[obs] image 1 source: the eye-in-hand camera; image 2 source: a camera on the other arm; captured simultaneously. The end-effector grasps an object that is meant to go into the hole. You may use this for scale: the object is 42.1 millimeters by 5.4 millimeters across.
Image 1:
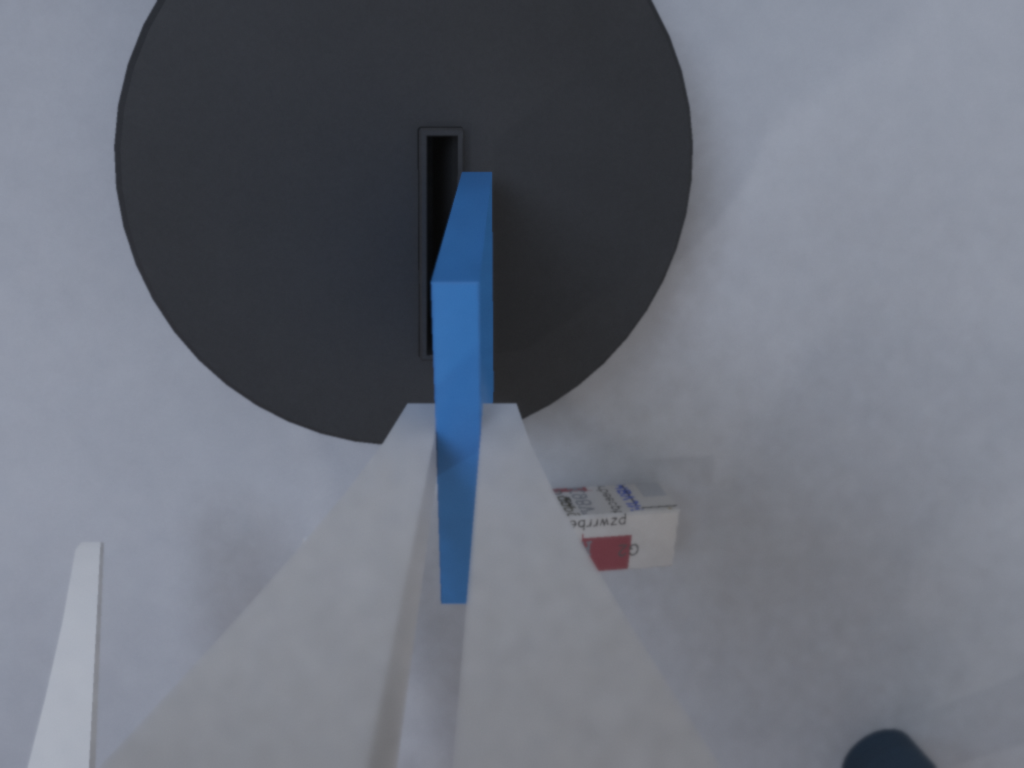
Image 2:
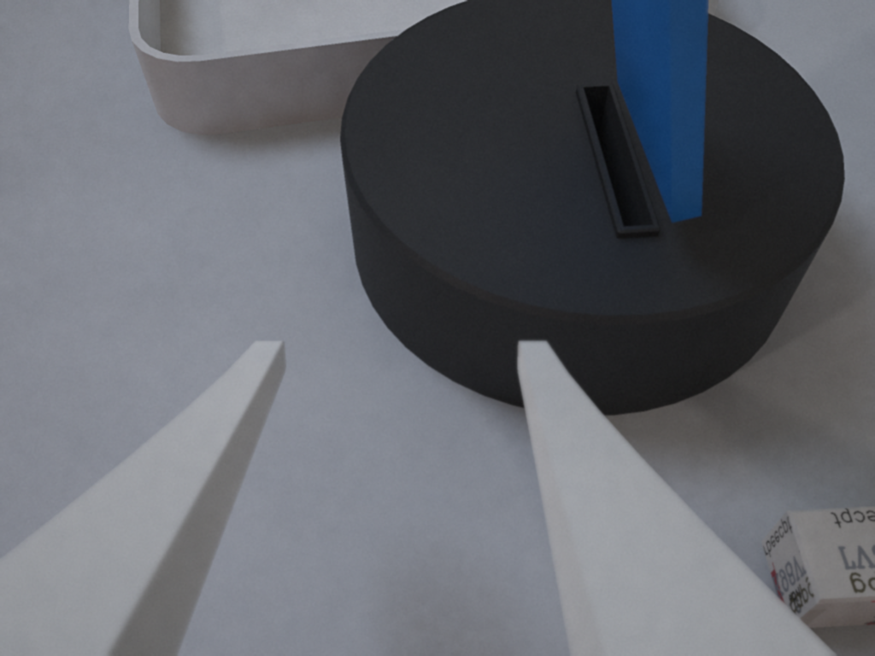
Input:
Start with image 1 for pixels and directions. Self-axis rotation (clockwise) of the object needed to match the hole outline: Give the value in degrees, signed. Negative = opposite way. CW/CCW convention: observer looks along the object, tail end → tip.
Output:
2

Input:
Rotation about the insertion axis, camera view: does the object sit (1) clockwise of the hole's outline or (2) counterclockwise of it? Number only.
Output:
2

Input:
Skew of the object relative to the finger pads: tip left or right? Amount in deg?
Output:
0 deg

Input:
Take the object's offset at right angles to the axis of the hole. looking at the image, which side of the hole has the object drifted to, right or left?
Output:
right

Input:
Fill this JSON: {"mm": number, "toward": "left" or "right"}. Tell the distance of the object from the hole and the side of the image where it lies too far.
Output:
{"mm": 5.8, "toward": "right"}

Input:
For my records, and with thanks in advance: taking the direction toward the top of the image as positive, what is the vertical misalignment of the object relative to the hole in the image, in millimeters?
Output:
-5.6 mm

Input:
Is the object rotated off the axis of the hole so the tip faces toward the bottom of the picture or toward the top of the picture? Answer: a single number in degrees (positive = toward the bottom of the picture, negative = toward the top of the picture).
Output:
1
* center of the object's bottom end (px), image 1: (478, 284)
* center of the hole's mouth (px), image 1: (441, 249)
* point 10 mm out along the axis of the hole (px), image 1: (450, 263)
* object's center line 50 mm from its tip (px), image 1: (467, 379)
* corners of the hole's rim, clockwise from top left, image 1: (426, 135), (458, 135), (456, 353), (426, 355)
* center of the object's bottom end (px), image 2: (656, 144)
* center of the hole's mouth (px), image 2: (615, 150)
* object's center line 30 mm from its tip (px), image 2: (652, 12)
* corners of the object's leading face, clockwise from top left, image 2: (617, 82), (642, 76), (701, 216), (672, 223)
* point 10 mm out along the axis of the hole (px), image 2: (624, 112)
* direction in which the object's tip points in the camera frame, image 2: [0.23, 0.57, 0.79]
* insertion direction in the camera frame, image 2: [0.00, 0.59, 0.81]
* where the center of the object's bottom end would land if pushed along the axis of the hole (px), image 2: (649, 167)
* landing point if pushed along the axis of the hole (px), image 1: (472, 275)

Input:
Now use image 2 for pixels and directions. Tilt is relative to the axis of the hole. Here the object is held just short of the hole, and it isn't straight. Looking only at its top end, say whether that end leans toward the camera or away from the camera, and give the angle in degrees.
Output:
Toward the camera, 5°

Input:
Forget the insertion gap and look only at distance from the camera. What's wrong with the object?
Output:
Too close to the camera.

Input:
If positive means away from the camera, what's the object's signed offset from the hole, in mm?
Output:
-2.8 mm
